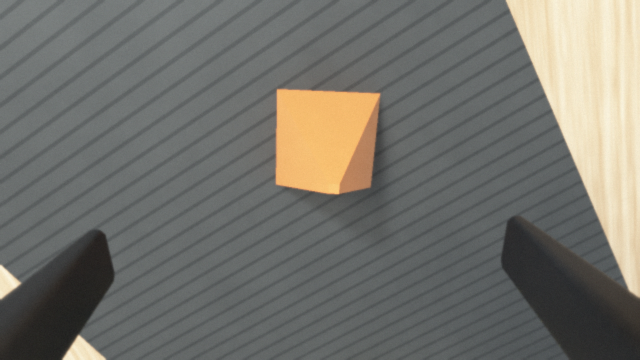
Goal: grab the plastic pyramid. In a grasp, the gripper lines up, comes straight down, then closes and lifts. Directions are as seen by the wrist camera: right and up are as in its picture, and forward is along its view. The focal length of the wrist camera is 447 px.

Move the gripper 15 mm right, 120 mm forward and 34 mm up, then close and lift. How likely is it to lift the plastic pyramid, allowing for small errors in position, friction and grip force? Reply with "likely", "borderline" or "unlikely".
likely
